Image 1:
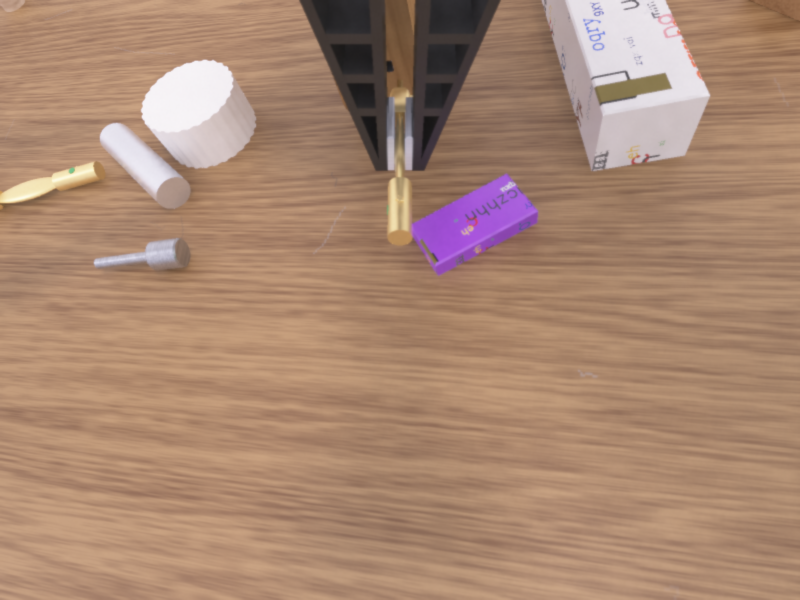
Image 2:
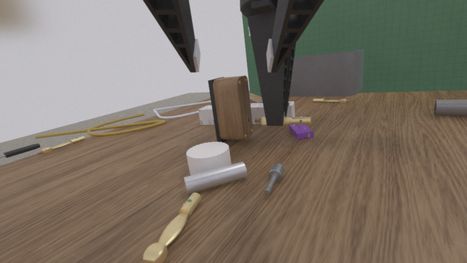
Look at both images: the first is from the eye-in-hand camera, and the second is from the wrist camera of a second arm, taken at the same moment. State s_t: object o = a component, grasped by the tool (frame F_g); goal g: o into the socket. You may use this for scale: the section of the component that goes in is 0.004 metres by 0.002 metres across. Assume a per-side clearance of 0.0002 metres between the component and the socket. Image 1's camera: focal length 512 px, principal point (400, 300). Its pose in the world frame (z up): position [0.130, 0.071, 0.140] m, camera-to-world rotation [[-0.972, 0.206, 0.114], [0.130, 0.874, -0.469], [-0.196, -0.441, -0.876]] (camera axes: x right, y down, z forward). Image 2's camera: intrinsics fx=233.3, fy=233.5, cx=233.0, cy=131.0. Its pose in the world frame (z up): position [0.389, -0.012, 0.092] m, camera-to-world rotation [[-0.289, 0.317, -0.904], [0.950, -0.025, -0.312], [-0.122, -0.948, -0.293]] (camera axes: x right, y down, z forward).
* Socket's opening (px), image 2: (248, 119)
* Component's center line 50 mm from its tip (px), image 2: (299, 120)
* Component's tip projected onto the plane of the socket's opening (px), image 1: (399, 70)
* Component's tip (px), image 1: (399, 84)
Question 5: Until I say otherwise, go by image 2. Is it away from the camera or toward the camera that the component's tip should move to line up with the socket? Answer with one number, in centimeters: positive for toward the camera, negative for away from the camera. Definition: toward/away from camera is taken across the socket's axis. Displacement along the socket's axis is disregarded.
0.37
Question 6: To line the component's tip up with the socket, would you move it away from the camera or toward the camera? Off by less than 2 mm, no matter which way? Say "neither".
Toward
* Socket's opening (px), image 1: (389, 66)
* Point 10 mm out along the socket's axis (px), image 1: (389, 87)
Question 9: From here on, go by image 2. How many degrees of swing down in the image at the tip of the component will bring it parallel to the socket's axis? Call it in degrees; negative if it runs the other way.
0
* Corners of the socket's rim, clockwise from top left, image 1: (384, 61), (391, 60), (394, 71), (387, 72)
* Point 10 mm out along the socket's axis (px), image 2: (256, 119)
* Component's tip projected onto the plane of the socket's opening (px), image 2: (249, 121)
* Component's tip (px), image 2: (255, 121)
